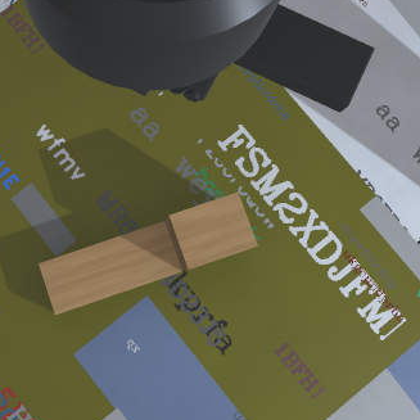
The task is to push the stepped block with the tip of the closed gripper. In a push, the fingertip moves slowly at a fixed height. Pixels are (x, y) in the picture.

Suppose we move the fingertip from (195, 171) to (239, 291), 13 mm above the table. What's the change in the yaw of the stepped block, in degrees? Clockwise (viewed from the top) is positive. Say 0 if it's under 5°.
52
